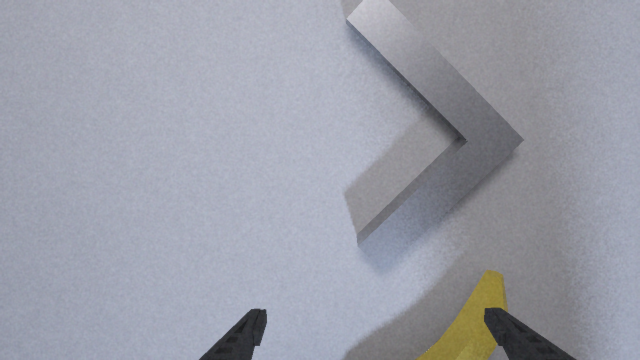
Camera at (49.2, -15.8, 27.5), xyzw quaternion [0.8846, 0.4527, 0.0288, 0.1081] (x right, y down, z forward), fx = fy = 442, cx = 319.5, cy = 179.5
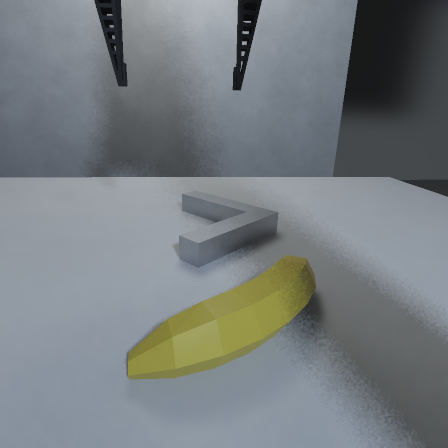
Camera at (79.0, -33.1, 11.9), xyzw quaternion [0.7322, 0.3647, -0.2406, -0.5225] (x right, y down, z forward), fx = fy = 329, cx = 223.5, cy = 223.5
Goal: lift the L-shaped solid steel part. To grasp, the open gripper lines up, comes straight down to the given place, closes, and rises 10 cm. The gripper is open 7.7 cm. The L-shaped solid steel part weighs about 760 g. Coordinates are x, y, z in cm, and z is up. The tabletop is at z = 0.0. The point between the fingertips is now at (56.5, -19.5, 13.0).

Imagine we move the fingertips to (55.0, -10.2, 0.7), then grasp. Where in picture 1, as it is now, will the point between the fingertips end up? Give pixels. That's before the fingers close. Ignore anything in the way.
(476, 106)

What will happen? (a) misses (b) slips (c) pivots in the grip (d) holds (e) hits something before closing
c

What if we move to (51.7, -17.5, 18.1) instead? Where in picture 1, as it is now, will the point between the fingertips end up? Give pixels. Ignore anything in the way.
(341, 223)

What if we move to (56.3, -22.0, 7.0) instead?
(323, 276)
